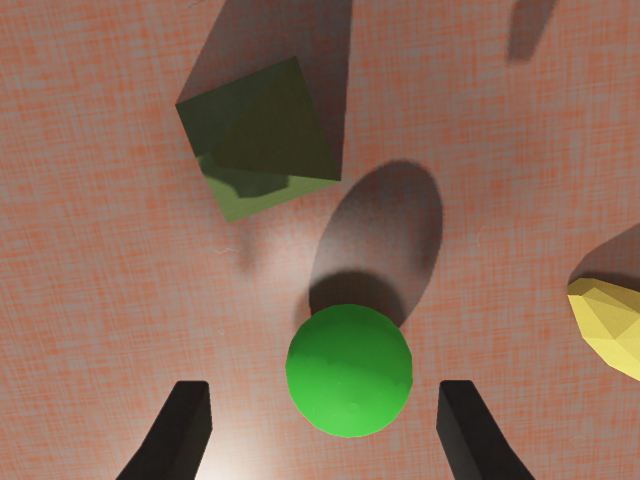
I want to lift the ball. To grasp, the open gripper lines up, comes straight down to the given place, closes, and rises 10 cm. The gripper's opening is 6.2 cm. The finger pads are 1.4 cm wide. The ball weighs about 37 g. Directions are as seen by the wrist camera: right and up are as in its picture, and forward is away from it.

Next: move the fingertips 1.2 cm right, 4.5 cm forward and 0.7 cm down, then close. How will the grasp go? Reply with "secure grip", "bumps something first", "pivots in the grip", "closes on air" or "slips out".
secure grip

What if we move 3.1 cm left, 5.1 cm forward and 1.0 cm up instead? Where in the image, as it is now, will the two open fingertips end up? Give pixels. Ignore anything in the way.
[164, 329] and [322, 328]

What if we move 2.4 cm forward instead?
[230, 377] and [417, 376]
